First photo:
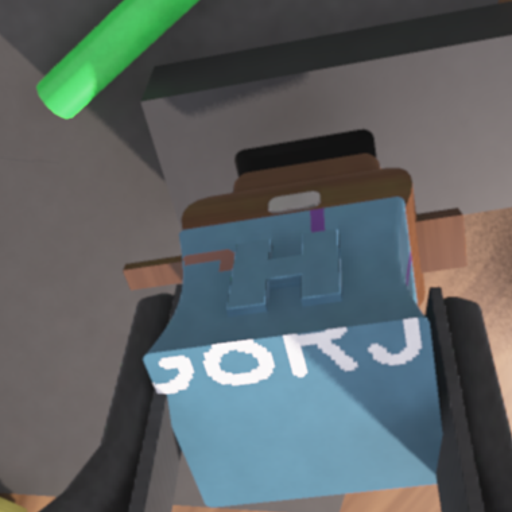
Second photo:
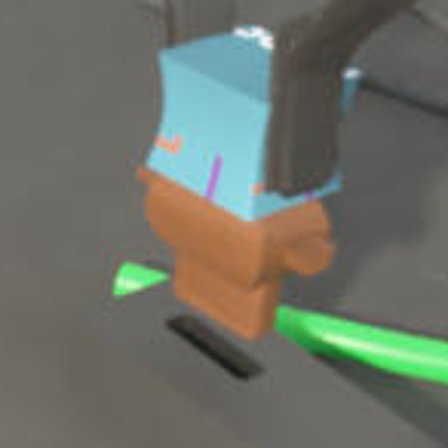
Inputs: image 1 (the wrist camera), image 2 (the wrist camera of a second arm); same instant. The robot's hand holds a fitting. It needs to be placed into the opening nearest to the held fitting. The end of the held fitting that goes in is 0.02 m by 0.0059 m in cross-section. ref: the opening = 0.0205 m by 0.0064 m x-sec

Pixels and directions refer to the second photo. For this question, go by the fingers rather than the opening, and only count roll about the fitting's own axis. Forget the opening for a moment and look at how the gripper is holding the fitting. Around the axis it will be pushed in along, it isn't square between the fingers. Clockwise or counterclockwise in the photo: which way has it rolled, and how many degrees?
counterclockwise, 11 degrees
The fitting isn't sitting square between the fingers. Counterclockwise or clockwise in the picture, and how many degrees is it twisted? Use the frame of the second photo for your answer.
Counterclockwise, 11°
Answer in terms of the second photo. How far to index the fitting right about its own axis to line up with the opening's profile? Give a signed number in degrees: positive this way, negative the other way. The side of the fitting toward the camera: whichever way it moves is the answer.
-1
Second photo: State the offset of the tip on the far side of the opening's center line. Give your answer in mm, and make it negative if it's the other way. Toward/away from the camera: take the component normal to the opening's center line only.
0.0
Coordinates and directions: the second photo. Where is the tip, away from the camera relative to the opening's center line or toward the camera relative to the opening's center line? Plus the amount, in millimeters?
0.0 mm
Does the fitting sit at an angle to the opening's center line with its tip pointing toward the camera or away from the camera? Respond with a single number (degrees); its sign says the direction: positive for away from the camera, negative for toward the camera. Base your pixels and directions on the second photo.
-2
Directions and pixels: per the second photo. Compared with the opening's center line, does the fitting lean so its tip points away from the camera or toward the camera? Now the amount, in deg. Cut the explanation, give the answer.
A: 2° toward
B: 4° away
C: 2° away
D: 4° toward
A
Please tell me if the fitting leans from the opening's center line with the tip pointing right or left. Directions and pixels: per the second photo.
right
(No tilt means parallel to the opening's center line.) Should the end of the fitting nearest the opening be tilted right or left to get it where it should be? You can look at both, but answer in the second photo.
left
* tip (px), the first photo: (308,181)
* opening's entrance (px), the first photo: (305,158)
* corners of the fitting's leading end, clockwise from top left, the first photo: (236,174), (374,152), (379,187), (245,208)
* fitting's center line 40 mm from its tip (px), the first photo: (305,397)
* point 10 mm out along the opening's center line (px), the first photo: (308,192)
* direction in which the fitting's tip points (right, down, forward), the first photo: [0.02, -0.56, 0.83]
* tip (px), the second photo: (221,311)
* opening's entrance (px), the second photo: (214,346)
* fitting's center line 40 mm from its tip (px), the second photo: (256,82)
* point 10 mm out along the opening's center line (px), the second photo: (224,296)
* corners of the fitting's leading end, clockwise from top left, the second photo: (170,292), (194,283), (274,331), (250,341)
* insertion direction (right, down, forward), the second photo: [-0.06, 0.75, 0.66]
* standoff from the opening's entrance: 6.9 mm
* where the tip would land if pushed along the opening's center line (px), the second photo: (214,346)
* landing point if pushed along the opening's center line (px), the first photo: (305,158)
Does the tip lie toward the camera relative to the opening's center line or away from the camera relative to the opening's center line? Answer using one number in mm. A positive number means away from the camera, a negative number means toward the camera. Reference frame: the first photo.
-0.1
